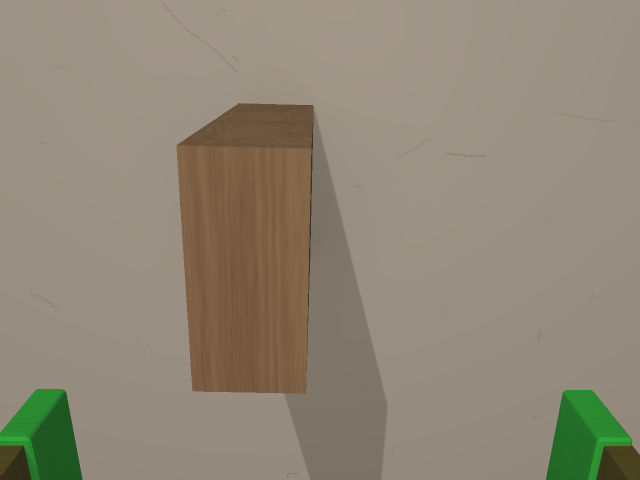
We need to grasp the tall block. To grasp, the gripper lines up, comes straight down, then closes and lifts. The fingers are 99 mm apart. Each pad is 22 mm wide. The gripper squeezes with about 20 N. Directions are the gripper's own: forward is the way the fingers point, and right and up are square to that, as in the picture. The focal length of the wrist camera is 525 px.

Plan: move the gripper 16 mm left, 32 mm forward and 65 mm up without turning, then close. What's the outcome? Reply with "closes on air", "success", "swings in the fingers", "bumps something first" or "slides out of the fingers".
success
